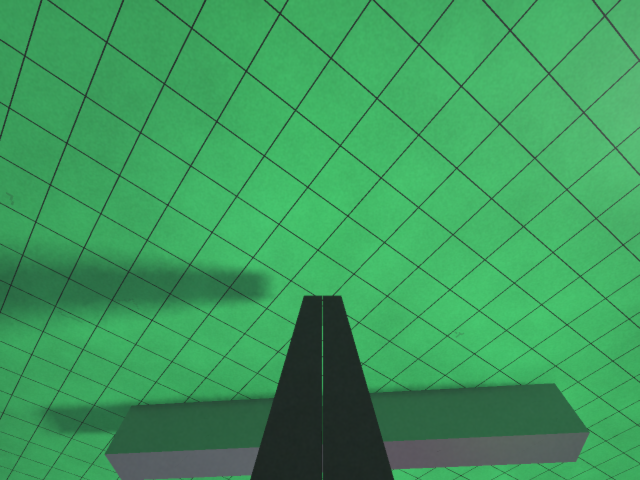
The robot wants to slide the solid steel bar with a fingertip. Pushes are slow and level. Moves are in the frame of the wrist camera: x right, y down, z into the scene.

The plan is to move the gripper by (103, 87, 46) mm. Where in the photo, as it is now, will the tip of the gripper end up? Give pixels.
(543, 475)

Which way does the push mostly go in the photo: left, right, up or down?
right

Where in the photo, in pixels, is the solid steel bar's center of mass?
(338, 431)

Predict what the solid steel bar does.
It slides, and turns clockwise by about 25° (seen from above).

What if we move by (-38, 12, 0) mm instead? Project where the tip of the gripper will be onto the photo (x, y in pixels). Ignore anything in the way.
(208, 344)

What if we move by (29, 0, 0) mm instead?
(411, 307)

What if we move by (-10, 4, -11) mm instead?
(287, 328)

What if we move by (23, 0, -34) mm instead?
(425, 337)
